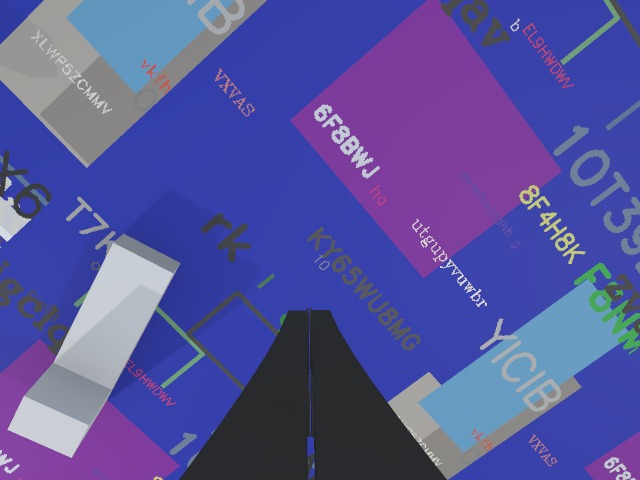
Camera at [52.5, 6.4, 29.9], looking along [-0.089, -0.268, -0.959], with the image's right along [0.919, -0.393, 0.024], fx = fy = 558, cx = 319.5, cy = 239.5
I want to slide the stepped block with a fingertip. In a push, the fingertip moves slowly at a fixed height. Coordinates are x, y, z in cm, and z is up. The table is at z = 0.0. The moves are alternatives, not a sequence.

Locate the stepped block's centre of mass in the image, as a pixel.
[95, 351]

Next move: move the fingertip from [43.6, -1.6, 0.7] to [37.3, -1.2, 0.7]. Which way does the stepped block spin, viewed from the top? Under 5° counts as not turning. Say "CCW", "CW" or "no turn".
CCW

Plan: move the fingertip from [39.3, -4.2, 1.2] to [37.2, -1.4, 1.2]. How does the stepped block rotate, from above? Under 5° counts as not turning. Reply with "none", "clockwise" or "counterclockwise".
counterclockwise

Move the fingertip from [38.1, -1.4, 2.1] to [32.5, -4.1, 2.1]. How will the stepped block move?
It slides along with almost no turn.

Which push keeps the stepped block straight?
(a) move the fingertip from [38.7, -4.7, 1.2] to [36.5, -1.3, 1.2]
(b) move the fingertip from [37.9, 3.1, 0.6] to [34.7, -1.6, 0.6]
(b)

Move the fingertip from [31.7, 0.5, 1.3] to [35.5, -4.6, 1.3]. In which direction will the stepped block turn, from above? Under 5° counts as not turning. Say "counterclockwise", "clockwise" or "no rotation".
counterclockwise

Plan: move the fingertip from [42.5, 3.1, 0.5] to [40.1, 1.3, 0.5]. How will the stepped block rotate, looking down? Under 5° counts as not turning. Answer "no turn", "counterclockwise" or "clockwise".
no turn
